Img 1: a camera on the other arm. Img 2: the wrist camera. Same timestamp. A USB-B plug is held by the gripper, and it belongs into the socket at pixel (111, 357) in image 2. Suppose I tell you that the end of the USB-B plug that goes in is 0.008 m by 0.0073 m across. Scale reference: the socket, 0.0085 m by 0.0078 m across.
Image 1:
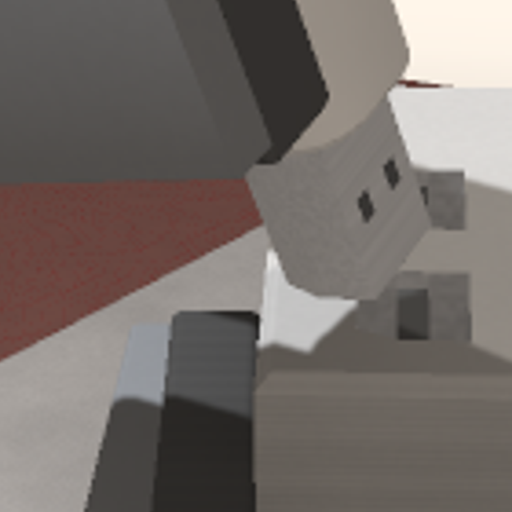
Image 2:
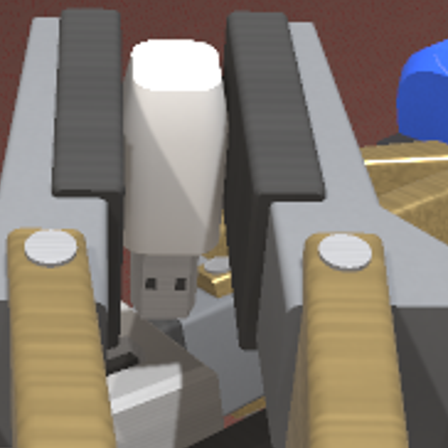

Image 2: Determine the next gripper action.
Swing the USB-B plug's tail end 8° left and 16° farther from the camera, pivoting on its leading end. Twist it 27° counterclockwise, as seen from its tail end. Shift the USB-B plug 7.3 mm left and 0.9 mm farther from the camera. Then push it straight in.
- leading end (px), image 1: (356, 262)
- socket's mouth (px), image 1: (413, 304)
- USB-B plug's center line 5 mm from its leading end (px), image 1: (332, 198)
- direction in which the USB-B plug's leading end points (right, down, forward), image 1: [0.31, 0.77, 0.55]
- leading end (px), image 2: (162, 299)
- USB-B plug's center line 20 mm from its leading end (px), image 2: (170, 168)
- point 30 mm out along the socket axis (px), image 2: (78, 132)
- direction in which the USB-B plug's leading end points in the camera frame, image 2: [-0.02, 0.85, 0.52]
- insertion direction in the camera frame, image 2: [0.13, 0.95, 0.27]
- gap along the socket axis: 7.3 mm
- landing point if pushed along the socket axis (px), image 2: (169, 352)
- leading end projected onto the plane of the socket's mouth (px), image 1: (355, 356)
